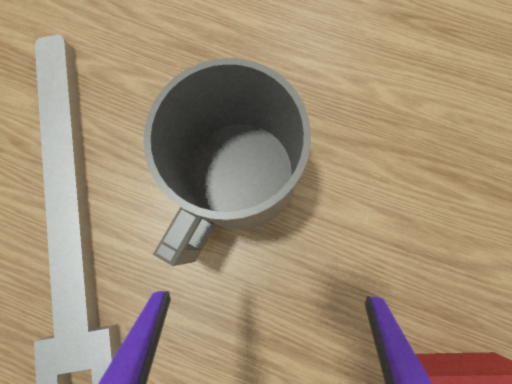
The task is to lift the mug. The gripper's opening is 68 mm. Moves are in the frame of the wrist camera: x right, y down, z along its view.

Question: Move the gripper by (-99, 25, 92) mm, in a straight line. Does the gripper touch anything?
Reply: No
